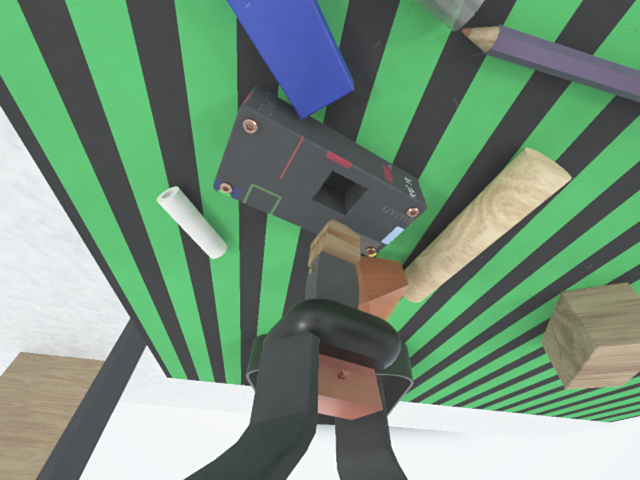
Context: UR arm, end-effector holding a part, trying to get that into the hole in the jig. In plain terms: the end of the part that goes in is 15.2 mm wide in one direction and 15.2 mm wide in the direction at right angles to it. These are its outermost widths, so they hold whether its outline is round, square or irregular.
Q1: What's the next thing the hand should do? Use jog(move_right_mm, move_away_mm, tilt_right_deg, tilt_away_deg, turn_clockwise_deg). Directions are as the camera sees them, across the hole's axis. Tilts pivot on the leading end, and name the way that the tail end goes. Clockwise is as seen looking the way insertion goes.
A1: jog(1.7, -13.3, 1, 1, 1)
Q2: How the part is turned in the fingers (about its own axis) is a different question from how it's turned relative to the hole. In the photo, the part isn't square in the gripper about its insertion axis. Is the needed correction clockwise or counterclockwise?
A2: Clockwise
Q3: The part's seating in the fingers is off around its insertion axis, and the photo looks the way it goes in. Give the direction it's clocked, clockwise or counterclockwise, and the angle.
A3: counterclockwise, 26.6°
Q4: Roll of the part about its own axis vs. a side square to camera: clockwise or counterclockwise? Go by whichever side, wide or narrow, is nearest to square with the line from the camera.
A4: Clockwise
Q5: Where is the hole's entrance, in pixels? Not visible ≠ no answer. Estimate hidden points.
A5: (339, 195)
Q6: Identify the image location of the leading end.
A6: (335, 227)
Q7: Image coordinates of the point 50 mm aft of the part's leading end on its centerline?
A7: (330, 334)
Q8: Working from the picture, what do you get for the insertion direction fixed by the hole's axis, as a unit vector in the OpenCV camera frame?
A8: [0.03, -0.70, 0.71]
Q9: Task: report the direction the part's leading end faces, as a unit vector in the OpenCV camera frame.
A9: [0.05, -0.69, 0.72]
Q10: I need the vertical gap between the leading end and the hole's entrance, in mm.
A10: 6 mm
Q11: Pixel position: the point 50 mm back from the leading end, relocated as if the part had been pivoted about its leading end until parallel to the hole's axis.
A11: (333, 336)
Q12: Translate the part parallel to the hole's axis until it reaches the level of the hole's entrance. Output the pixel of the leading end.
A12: (335, 218)
